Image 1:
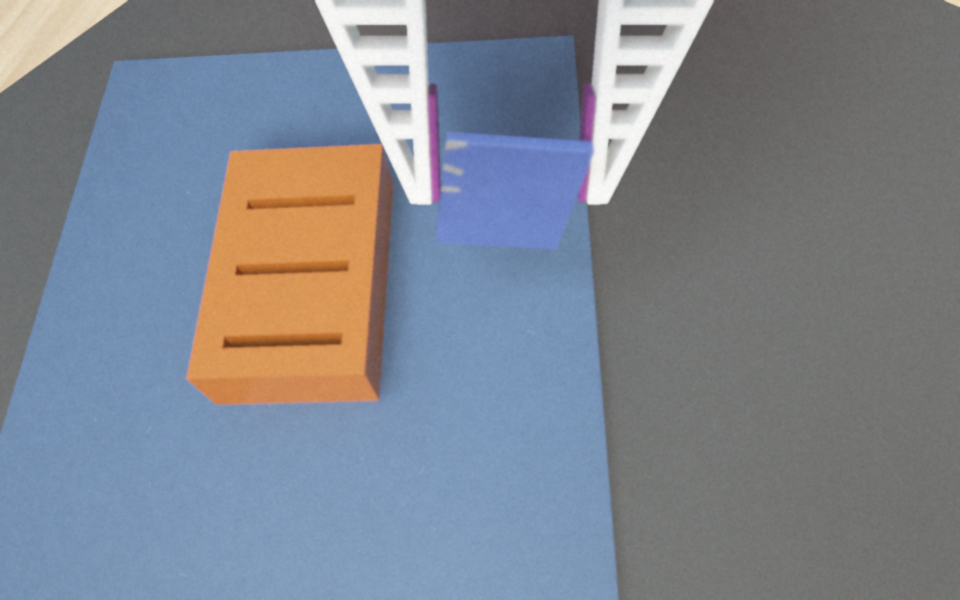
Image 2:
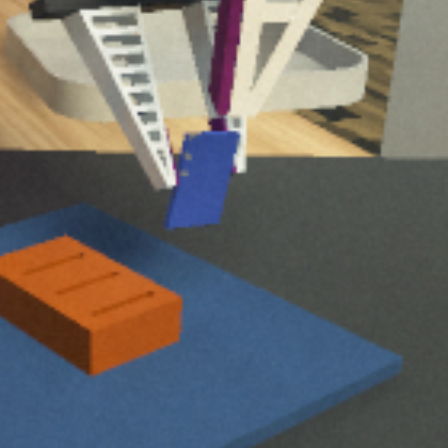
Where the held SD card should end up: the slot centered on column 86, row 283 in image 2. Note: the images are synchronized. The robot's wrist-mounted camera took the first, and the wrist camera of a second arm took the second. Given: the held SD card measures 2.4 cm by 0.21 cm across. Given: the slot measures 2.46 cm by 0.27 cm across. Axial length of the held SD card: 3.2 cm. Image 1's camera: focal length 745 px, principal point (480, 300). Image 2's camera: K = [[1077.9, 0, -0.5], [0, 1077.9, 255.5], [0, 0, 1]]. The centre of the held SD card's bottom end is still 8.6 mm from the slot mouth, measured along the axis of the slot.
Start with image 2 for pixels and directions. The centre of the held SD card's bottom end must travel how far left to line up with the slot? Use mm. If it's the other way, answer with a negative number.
32.5
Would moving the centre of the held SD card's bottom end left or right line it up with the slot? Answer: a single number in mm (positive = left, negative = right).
32.5
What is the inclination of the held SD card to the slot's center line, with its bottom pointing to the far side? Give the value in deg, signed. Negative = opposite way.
-6
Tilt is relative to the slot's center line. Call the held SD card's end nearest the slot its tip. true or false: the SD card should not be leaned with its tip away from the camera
false
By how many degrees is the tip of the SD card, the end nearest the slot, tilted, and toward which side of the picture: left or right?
9° to the left
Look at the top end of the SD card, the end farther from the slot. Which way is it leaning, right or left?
Right
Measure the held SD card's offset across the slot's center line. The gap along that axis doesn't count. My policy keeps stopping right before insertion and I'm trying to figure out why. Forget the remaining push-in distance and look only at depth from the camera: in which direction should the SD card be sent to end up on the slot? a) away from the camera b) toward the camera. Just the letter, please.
b
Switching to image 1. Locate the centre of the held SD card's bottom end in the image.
(496, 241)
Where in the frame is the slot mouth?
(291, 267)
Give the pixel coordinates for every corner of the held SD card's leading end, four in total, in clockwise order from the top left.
(435, 233), (555, 240), (555, 249), (435, 243)
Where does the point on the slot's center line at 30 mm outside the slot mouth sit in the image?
(241, 183)
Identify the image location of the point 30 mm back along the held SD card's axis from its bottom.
(519, 149)
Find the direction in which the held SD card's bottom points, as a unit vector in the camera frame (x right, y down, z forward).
[-0.11, 0.43, 0.90]
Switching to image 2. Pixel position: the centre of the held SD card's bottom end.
(191, 225)
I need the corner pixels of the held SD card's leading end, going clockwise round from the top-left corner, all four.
(163, 226), (214, 221), (218, 223), (168, 229)
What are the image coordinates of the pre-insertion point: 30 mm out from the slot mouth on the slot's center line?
(89, 194)
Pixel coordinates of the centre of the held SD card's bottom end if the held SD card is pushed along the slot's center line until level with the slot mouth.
(190, 248)
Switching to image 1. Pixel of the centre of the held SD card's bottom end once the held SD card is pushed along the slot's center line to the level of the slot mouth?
(498, 263)
